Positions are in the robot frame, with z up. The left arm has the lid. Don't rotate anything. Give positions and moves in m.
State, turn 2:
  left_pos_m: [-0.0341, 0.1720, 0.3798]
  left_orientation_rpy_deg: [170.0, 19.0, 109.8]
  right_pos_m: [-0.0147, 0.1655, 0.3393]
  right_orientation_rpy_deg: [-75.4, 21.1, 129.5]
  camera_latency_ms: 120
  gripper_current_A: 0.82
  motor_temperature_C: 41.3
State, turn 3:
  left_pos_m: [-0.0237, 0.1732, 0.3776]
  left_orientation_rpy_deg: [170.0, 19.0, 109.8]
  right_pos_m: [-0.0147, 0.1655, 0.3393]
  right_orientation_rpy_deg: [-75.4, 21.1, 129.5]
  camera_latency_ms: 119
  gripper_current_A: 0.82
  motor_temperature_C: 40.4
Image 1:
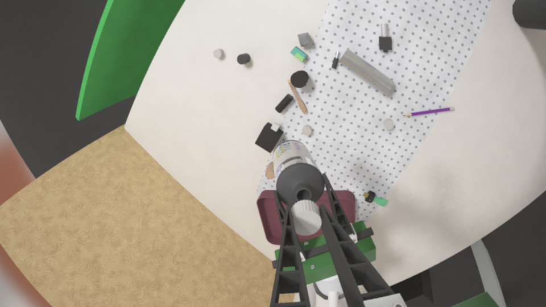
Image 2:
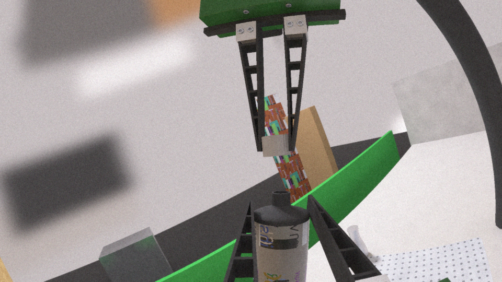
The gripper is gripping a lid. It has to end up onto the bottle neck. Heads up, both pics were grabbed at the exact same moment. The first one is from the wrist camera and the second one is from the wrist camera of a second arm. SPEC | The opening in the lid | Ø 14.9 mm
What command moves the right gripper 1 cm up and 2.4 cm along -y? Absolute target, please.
[-0.0147, 0.1415, 0.3493]
